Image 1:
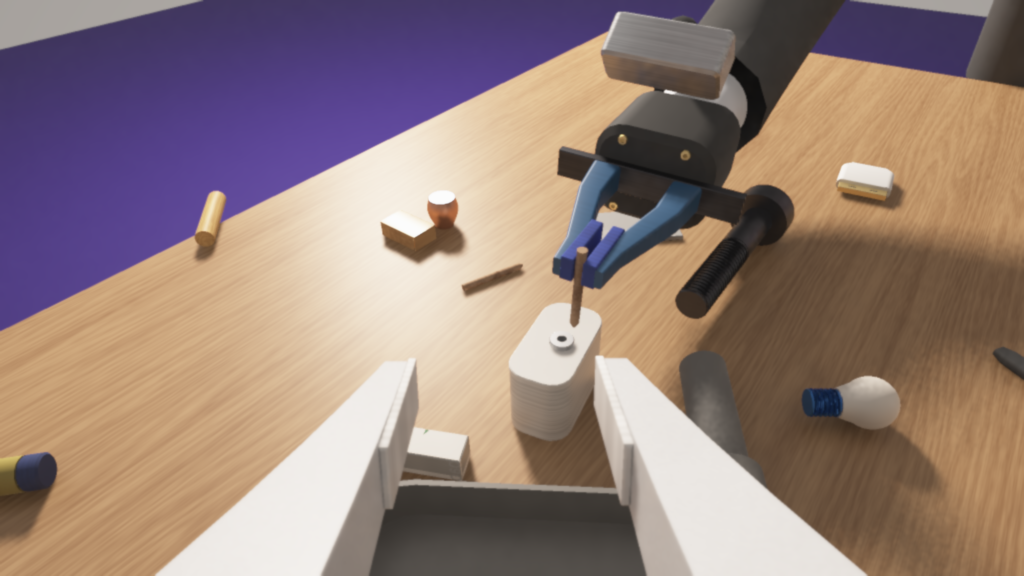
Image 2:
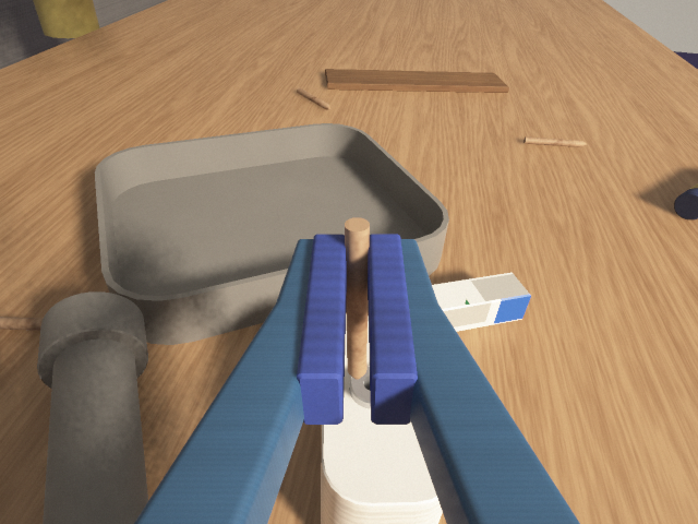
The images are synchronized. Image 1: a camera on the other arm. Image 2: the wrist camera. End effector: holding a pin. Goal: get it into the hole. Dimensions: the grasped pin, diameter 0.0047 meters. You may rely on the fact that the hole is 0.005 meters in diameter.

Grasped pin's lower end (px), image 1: (573, 326)
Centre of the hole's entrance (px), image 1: (561, 338)
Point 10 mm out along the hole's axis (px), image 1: (562, 322)
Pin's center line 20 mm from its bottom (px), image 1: (577, 294)
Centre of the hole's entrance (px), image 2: (372, 383)
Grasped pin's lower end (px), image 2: (357, 376)
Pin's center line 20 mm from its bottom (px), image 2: (357, 318)
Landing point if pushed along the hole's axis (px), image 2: (355, 393)
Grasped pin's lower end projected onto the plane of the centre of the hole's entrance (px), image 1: (573, 337)

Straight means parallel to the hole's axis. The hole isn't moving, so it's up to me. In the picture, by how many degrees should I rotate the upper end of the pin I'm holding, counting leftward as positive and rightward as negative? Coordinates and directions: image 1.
2.9°

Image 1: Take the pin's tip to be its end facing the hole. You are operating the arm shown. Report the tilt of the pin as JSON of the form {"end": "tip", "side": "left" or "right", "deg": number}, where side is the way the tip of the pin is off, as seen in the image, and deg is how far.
{"end": "tip", "side": "left", "deg": 2.9}

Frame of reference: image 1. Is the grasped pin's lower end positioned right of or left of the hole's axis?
Right

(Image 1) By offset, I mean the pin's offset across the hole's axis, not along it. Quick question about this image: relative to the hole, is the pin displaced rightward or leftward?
It's displaced rightward.

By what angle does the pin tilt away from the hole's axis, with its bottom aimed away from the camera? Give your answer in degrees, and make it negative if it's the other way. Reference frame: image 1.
1.3

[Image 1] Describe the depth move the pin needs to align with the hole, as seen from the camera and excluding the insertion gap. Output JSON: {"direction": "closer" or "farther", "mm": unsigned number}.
{"direction": "closer", "mm": 1.4}

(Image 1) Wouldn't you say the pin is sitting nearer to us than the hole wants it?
No

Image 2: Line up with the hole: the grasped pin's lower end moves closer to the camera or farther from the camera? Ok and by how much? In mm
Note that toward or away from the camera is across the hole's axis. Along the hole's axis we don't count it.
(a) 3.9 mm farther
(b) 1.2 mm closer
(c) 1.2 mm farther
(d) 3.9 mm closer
a

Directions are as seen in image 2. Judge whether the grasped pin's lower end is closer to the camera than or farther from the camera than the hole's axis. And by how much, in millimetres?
3.9 mm closer
